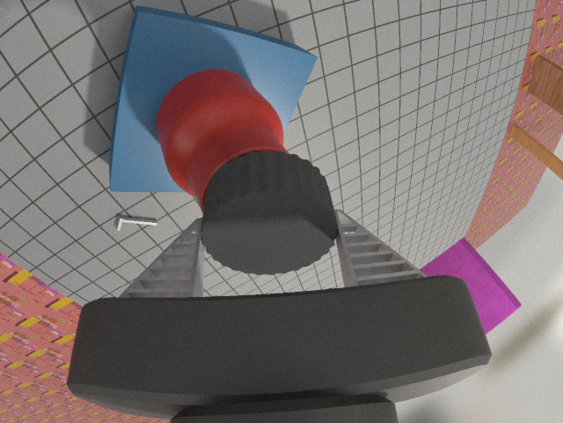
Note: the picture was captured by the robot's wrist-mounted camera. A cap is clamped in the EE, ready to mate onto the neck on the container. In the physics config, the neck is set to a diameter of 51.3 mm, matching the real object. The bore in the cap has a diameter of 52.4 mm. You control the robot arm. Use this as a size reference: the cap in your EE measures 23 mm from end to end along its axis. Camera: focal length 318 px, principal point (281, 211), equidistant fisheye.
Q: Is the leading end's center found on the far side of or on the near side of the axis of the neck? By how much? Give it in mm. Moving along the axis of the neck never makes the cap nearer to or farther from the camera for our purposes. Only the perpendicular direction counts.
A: 2 mm to the near side
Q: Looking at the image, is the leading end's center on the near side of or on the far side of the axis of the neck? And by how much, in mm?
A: 2 mm to the near side
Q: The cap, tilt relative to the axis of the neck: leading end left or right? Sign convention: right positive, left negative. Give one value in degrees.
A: 20.2
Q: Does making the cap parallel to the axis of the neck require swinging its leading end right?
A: No
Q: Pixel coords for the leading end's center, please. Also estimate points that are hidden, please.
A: (267, 199)
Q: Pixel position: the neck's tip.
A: (252, 193)
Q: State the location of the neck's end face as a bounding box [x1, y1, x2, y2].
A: [202, 149, 297, 230]
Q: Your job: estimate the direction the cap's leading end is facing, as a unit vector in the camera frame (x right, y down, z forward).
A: [-0.07, -0.74, 0.67]
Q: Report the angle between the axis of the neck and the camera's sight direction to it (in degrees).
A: 46.4
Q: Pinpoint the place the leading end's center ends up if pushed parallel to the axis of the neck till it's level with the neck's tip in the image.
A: (258, 186)
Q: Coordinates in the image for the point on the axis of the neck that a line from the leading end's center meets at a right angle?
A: (260, 207)
